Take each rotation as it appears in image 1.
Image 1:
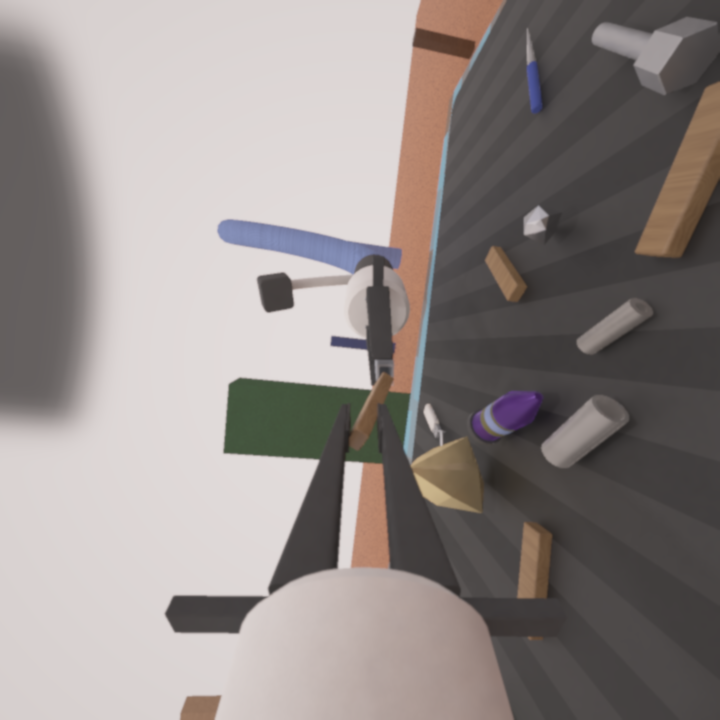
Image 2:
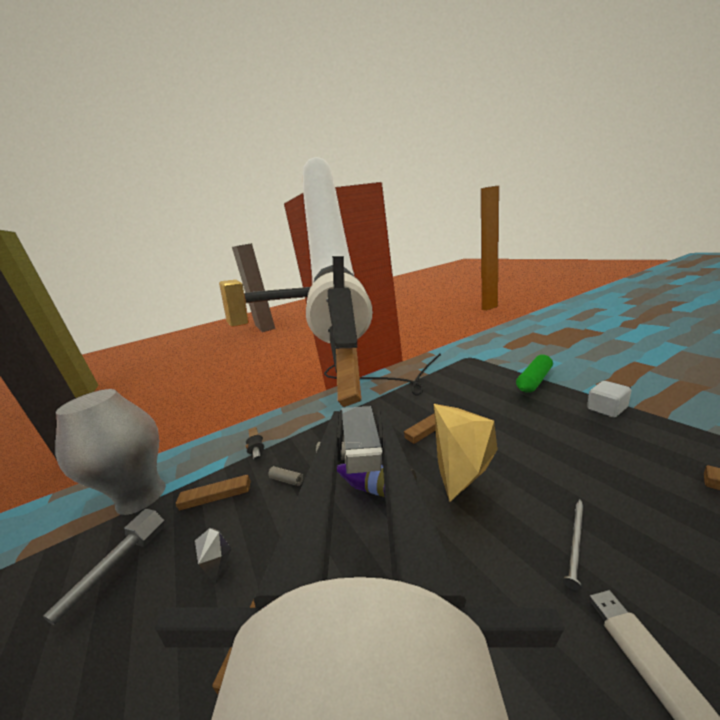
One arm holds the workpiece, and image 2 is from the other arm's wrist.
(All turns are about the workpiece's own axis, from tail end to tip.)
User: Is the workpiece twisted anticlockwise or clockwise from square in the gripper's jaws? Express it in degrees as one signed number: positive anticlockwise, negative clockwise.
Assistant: -27
